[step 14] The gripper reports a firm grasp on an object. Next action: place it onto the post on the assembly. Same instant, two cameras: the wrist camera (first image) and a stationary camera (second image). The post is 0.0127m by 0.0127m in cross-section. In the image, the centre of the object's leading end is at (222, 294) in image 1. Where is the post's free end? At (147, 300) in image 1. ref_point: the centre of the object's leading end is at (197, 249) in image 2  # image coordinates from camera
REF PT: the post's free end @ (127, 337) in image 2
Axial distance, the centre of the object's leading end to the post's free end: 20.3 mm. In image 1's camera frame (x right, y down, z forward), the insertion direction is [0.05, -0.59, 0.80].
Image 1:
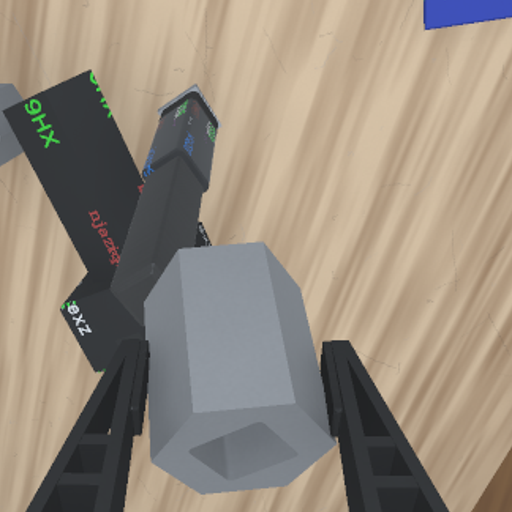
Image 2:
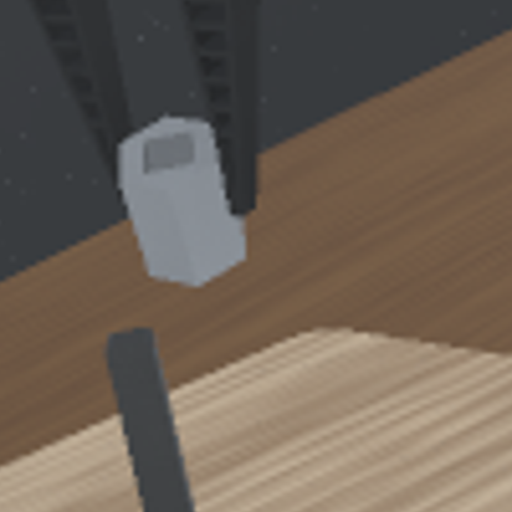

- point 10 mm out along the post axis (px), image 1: (141, 325)
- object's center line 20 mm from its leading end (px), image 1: (234, 381)
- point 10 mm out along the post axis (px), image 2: (119, 304)
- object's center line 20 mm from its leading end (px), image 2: (180, 192)
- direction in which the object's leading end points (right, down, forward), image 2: [0.32, 0.67, 0.67]
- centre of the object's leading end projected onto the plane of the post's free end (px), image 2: (212, 318)
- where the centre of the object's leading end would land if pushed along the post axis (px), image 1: (226, 242)
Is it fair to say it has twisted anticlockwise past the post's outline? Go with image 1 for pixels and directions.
No
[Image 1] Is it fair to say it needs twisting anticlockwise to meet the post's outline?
Yes
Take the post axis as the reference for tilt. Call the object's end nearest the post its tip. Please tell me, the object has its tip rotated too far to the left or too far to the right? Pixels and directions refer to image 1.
Too far to the left.
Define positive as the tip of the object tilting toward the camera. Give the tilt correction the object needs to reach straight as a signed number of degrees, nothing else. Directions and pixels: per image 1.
-14
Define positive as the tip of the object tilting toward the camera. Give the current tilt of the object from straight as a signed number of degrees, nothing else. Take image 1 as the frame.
14
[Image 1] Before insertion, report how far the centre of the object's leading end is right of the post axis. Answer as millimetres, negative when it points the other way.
14.8
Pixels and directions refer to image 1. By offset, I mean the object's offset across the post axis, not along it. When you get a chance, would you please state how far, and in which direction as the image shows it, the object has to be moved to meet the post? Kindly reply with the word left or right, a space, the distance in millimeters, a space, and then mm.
left 14.8 mm
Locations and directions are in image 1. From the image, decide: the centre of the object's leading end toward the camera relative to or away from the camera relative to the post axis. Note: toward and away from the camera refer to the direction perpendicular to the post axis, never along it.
toward
